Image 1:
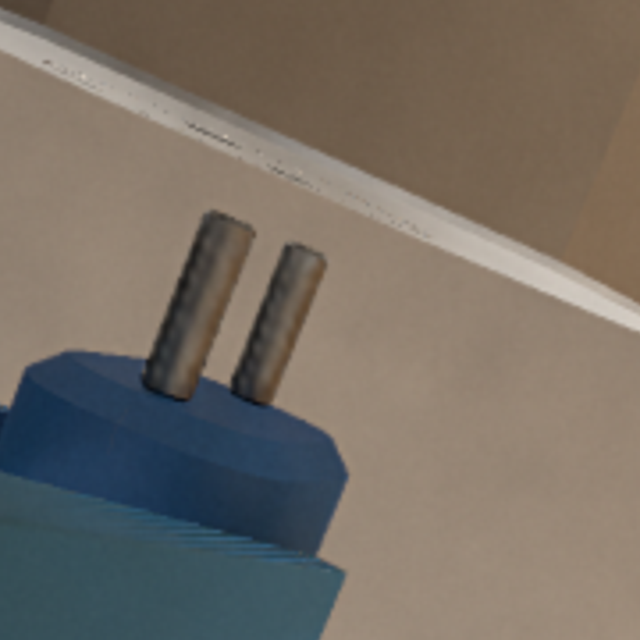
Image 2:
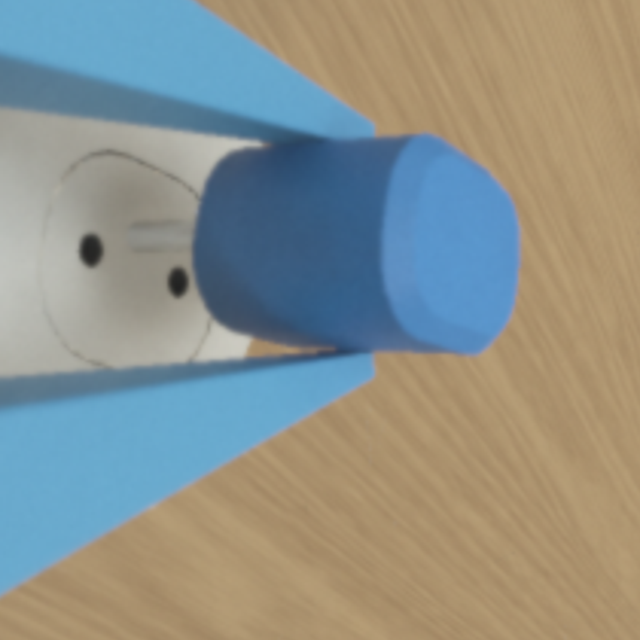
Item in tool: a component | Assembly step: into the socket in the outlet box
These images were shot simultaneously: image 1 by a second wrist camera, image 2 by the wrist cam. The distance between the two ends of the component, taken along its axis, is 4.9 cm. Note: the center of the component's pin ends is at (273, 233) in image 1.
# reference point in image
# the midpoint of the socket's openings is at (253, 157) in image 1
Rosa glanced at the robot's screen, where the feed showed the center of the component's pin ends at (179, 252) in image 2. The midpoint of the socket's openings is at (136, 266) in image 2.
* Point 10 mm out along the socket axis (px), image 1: (210, 267)
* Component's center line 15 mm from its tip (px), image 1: (211, 392)
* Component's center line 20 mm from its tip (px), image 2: (284, 250)
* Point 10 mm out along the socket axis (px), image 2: (184, 266)
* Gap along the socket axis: 5.2 mm
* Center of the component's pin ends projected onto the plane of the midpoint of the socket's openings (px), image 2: (154, 253)
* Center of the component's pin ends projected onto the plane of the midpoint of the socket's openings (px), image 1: (295, 176)

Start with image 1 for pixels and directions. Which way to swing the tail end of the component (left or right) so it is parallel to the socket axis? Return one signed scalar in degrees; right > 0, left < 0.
0

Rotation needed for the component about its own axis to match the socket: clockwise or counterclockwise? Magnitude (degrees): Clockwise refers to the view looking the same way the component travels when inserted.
2 degrees clockwise

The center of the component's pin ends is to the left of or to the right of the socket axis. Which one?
Right

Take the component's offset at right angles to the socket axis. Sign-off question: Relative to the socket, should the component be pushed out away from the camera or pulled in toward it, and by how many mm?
In toward the camera, 2.0 mm

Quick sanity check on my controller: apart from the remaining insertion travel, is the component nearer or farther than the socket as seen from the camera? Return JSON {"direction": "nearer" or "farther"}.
{"direction": "farther"}

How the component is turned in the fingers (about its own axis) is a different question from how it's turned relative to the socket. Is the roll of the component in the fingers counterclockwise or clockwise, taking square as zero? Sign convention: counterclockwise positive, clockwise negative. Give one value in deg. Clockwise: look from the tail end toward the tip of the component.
-12
